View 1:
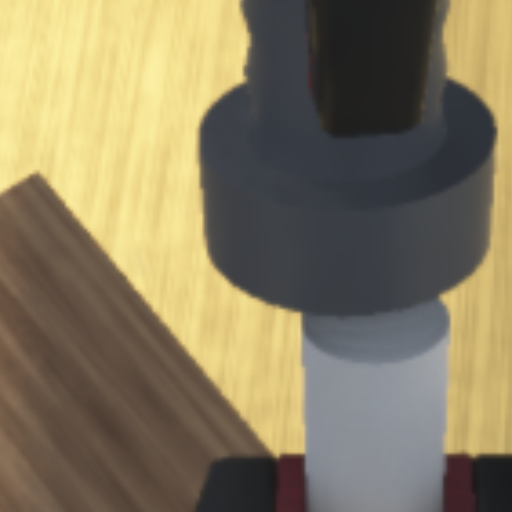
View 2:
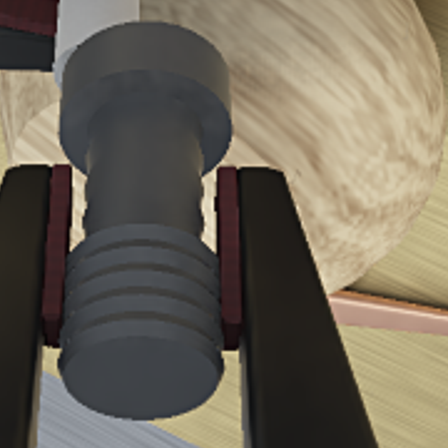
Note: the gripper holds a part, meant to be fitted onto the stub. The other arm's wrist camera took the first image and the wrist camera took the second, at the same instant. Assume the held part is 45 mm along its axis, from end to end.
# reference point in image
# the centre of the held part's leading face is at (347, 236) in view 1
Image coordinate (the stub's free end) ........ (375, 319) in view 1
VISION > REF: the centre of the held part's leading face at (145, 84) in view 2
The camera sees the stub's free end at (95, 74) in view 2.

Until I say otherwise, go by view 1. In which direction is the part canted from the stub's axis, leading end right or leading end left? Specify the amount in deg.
0°
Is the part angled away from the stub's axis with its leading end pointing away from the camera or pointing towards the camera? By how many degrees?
0°
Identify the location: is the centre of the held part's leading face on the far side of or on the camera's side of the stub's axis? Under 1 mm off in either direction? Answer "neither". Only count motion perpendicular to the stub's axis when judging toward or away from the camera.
Far side
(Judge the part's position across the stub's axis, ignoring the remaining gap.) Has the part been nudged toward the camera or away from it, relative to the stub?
Away from it
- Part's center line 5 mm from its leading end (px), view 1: (346, 176)
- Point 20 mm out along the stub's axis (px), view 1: (376, 66)
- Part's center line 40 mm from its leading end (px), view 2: (141, 343)
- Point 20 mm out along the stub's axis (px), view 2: (89, 189)
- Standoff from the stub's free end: 3 mm
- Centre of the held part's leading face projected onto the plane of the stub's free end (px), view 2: (145, 67)
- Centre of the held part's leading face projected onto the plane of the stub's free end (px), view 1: (347, 271)
